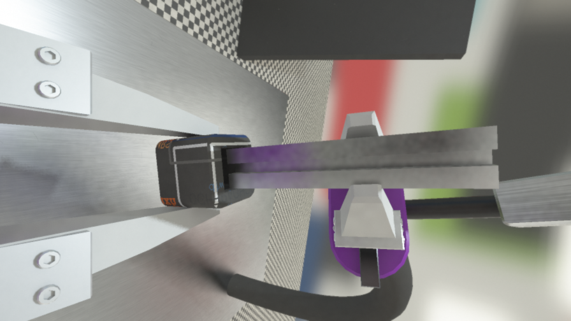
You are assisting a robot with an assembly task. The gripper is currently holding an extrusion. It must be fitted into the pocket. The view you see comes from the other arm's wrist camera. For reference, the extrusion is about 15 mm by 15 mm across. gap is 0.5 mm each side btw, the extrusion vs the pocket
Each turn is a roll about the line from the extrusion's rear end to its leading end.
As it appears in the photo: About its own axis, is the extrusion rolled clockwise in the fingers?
no
